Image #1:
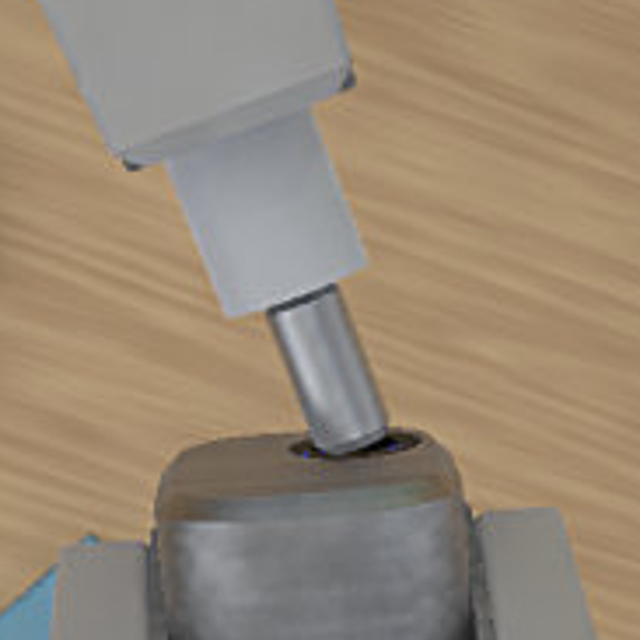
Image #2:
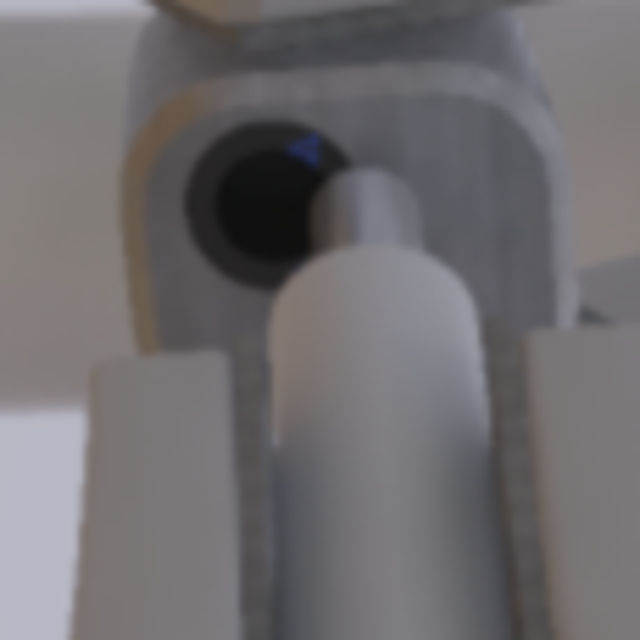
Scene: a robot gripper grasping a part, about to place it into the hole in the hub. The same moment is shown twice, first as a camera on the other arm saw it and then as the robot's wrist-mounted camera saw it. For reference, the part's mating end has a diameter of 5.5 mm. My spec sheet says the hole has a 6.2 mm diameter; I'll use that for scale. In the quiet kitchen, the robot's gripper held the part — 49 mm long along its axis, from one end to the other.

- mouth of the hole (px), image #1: (355, 445)
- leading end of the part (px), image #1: (357, 443)
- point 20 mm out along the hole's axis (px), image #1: (330, 149)
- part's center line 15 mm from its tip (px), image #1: (274, 230)
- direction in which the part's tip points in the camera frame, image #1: [0.34, 0.88, 0.34]
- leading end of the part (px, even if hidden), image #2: (364, 204)
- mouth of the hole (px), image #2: (274, 206)
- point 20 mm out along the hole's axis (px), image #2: (282, 335)
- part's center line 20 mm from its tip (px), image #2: (382, 442)
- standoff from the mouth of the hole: 1 mm
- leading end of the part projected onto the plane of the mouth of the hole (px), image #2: (363, 198)
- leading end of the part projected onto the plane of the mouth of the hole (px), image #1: (359, 458)
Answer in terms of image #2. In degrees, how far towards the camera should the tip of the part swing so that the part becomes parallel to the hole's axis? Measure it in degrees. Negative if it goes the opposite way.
-16
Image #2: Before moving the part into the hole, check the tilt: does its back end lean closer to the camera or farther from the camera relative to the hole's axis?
farther
